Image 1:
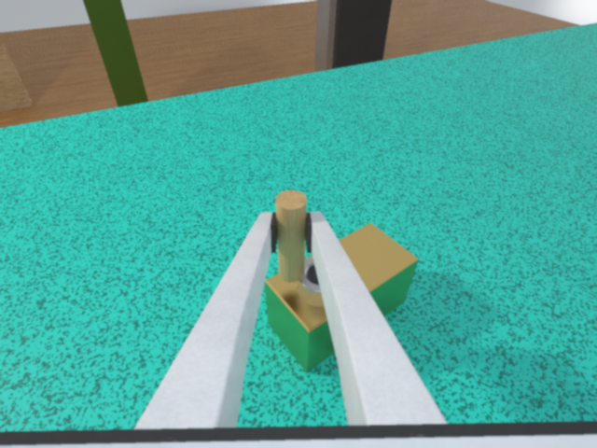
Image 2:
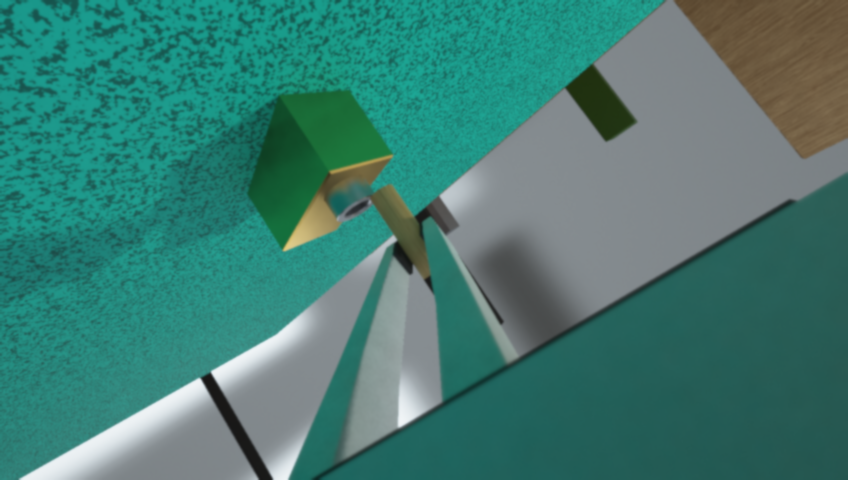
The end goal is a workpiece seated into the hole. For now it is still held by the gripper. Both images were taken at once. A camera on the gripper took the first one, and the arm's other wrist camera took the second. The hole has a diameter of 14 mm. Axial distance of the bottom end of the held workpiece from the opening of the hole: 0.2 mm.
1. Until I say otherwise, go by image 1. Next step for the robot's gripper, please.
Move the workpiece 14.6 mm right. Then push it straight in.
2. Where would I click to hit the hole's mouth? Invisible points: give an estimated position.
(320, 273)
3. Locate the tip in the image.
(291, 272)
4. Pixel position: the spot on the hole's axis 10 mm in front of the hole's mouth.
(321, 259)
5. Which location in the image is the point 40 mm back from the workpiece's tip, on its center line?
(291, 212)
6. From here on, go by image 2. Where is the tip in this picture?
(381, 192)
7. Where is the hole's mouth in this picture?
(357, 209)
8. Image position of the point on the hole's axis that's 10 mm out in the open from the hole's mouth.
(368, 225)
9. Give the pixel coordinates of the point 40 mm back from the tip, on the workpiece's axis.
(426, 259)
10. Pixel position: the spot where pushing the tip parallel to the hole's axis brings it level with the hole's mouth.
(381, 192)
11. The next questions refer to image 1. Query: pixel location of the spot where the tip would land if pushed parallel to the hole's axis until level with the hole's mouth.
(291, 272)
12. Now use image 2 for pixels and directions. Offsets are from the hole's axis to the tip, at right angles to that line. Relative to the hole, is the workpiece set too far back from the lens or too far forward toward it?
Too far forward toward the lens, 3.1 mm.
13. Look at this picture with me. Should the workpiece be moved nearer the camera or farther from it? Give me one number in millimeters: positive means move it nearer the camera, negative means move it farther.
-3.1 mm
